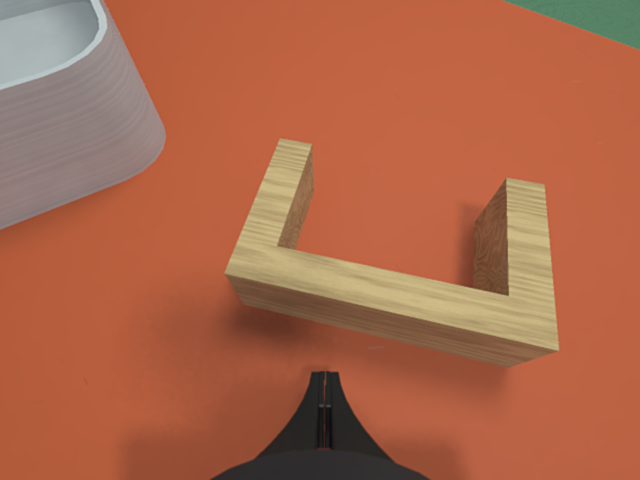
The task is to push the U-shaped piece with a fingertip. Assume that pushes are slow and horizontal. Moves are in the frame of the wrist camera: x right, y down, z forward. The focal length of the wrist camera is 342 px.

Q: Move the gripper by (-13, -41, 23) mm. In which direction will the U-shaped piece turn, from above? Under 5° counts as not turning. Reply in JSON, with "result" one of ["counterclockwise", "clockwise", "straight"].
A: {"result": "clockwise"}
